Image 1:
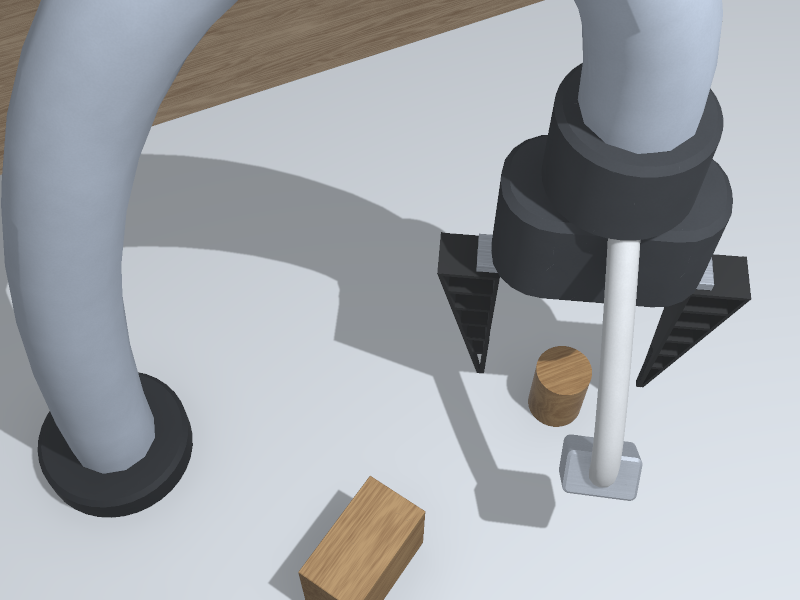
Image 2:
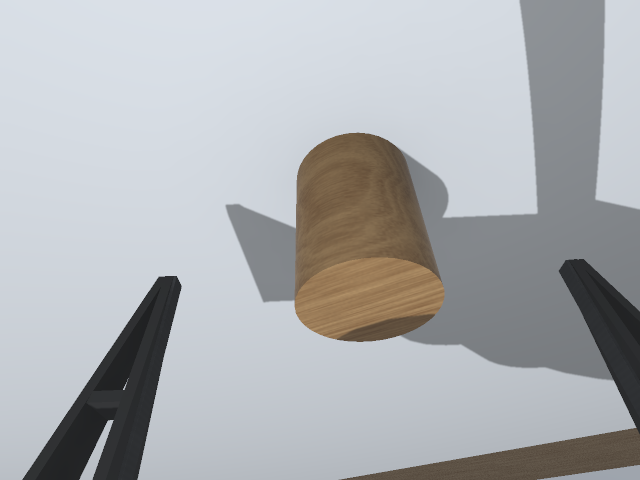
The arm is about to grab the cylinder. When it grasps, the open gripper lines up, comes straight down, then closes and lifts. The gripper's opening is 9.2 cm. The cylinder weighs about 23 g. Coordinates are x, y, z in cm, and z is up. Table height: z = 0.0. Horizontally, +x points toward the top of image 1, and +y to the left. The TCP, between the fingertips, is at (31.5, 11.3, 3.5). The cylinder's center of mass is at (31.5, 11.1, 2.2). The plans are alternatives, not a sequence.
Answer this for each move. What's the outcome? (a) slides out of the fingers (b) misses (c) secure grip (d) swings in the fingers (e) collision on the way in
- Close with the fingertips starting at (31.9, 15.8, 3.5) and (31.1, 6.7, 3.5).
c
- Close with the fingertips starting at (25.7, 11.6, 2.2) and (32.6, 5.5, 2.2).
b
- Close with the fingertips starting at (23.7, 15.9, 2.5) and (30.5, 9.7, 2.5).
e
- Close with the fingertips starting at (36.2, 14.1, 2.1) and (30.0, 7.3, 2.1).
a
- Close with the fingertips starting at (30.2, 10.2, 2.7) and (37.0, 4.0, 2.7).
e
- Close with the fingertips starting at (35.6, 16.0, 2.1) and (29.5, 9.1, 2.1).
c
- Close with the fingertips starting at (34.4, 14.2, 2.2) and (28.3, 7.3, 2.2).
c
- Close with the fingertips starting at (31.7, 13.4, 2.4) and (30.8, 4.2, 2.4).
c
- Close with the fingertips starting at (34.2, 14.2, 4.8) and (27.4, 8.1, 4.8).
b
